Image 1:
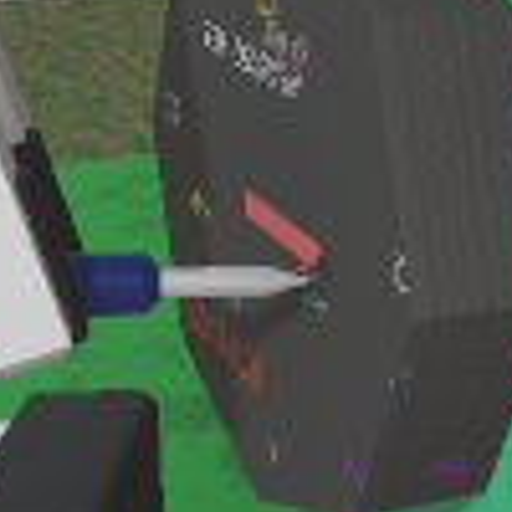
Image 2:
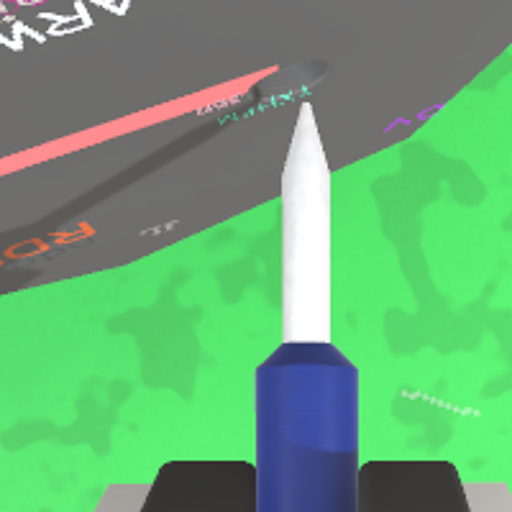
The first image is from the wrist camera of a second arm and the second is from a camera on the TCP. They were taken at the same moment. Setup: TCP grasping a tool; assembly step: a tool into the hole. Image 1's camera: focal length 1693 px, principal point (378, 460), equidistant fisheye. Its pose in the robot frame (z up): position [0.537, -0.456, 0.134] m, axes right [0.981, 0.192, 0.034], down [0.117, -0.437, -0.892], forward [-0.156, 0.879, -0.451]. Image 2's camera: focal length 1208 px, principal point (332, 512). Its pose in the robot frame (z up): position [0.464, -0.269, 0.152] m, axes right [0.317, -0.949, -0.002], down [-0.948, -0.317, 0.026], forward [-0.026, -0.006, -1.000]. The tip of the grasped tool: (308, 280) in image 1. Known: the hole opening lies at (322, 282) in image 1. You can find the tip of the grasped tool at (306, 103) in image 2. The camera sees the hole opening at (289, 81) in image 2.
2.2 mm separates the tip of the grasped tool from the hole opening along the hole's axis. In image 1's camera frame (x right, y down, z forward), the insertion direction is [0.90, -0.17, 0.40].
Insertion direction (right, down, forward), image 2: [-0.32, -0.95, -0.02]
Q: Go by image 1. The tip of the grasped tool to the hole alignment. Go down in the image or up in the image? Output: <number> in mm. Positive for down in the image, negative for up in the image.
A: 0.5
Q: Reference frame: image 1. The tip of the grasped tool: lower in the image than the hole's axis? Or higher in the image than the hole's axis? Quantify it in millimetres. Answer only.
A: Higher, 0.5 mm
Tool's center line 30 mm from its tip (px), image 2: (307, 484)
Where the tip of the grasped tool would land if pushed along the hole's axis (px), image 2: (297, 76)
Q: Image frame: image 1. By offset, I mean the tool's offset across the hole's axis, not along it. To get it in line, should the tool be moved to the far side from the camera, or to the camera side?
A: To the far side from the camera, 0.9 mm.
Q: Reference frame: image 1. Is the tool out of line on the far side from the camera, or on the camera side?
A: On the camera side, 0.9 mm.
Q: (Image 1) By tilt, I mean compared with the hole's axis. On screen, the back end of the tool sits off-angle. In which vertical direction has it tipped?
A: Up
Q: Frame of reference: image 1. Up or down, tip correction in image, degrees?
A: Up 7.0°
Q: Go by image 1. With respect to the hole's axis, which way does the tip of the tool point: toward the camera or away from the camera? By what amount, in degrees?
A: Toward, 17.0 degrees
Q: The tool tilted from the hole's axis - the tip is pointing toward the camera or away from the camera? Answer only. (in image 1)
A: Toward
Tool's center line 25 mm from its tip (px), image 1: (113, 284)
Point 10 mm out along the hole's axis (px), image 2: (329, 202)
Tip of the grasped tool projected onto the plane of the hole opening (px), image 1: (324, 278)
